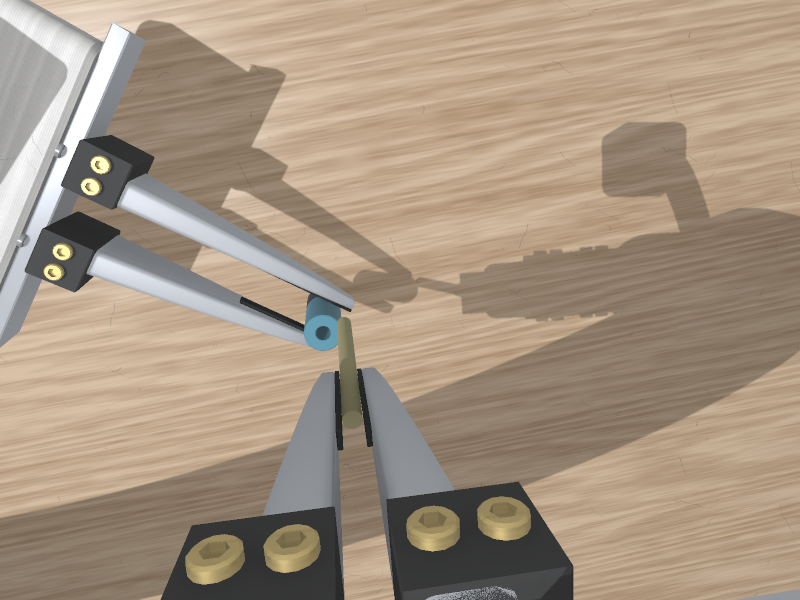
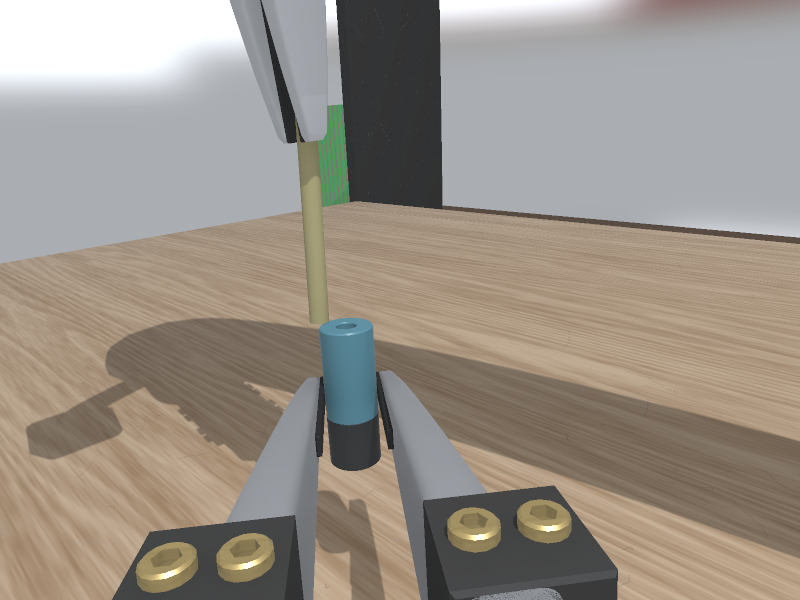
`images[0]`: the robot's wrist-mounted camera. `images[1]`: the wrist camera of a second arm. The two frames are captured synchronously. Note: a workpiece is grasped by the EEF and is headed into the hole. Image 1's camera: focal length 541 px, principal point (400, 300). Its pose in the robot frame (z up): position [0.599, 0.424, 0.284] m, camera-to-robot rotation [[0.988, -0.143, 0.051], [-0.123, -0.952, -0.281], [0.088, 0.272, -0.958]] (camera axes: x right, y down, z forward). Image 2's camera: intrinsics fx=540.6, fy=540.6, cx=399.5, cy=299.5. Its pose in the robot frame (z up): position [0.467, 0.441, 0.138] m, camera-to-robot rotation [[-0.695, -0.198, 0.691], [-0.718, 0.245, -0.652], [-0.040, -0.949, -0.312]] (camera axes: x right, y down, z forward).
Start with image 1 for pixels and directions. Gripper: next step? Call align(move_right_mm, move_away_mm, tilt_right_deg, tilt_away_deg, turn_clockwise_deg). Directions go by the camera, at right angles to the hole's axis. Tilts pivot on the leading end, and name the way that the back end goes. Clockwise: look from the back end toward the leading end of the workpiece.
align(-8.0, 3.7, 0, -1, 0)
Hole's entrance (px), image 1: (323, 333)
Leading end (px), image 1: (344, 323)
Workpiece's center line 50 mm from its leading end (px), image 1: (349, 383)
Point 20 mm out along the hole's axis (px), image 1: (323, 353)
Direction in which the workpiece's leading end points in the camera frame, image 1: [-0.13, -0.32, 0.94]
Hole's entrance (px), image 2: (345, 325)
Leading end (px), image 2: (319, 321)
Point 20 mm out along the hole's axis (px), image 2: (340, 253)
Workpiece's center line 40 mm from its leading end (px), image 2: (309, 175)
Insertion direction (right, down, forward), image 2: [0.05, 0.96, 0.27]
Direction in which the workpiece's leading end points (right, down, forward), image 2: [0.03, 0.97, 0.25]
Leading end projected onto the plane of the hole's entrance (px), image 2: (319, 322)
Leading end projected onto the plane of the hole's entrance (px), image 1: (344, 323)
